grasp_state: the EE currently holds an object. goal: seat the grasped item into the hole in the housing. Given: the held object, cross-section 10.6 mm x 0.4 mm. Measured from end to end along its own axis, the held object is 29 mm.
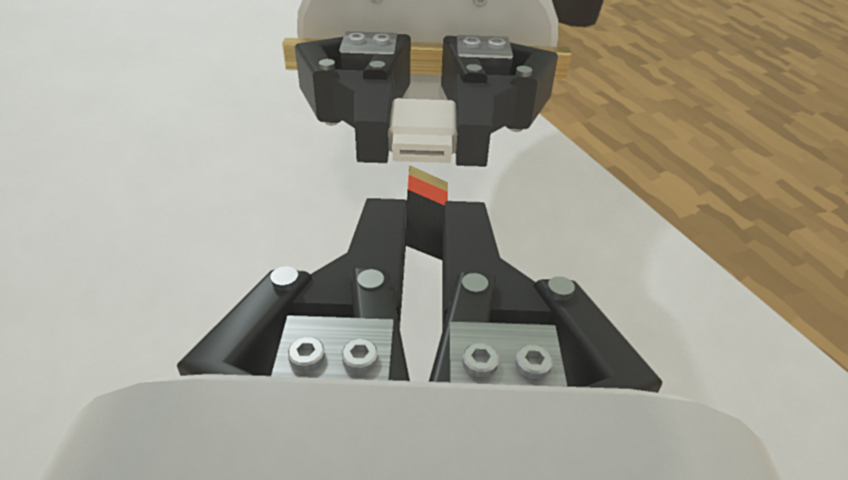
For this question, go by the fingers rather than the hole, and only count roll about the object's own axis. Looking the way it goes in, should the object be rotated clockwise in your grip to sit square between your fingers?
No
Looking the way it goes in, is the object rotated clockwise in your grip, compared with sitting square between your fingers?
Yes
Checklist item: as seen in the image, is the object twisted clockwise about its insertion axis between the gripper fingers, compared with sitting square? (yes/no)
Yes
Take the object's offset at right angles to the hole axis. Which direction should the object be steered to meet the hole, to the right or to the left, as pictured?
It should be steered to the left.
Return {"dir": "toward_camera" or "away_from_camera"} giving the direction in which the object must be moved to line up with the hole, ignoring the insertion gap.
{"dir": "away_from_camera"}
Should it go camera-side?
No.
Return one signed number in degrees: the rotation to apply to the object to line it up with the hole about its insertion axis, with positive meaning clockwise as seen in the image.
-26
